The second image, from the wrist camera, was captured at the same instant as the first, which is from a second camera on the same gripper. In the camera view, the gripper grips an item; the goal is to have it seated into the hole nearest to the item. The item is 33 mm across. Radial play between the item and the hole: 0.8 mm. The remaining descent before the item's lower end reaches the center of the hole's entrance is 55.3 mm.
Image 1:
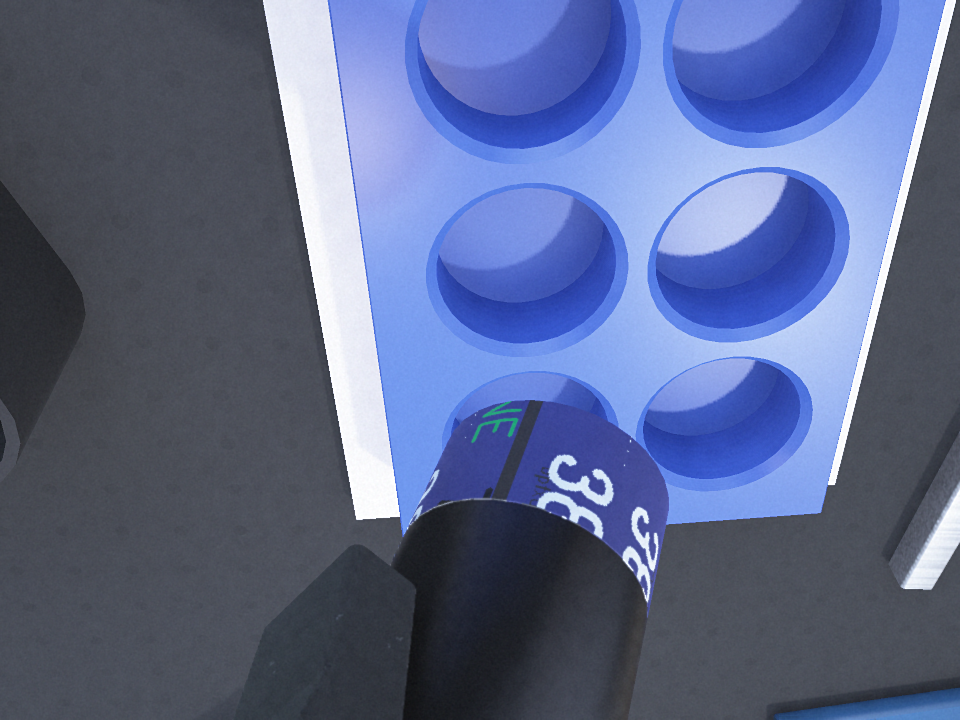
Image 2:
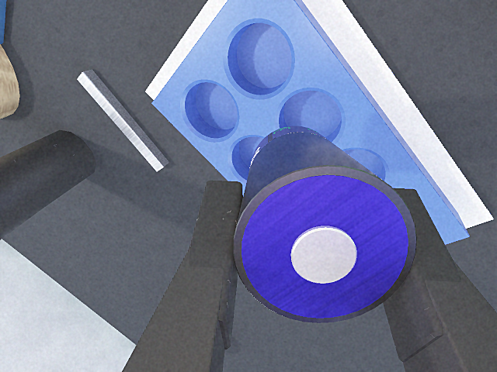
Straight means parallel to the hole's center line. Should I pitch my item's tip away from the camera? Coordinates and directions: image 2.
No.
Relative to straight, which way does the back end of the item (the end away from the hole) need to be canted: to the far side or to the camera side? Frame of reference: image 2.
Far side
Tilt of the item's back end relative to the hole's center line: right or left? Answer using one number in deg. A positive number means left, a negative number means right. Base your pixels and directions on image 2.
-10
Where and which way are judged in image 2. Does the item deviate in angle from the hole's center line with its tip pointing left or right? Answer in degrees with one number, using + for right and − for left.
-10
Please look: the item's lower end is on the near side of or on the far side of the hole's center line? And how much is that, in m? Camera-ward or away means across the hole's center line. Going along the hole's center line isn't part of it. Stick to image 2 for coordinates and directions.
near side, 0.0021 m
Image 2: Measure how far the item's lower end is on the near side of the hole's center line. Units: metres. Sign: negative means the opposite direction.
0.0021
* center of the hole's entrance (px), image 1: x=527, y=275
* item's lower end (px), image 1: x=553, y=486
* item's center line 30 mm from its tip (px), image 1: x=495, y=663
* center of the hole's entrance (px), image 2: x=308, y=123
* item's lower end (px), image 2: x=292, y=168
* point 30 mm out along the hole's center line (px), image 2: x=301, y=146
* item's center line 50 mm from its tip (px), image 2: x=313, y=226
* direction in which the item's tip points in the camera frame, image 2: [0.06, -0.33, 0.94]
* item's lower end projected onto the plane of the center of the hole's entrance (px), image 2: x=309, y=119
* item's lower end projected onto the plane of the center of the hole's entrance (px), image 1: x=519, y=282
